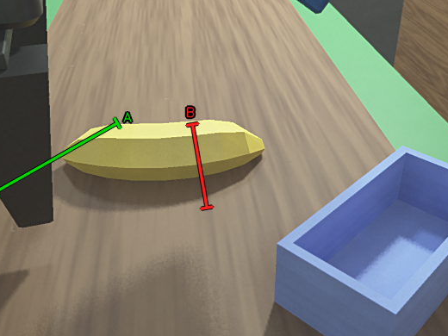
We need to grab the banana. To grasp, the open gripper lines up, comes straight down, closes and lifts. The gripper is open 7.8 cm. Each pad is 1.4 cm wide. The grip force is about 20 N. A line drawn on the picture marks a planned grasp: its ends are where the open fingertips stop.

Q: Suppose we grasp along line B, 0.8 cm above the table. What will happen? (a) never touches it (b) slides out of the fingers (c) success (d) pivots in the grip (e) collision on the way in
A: c
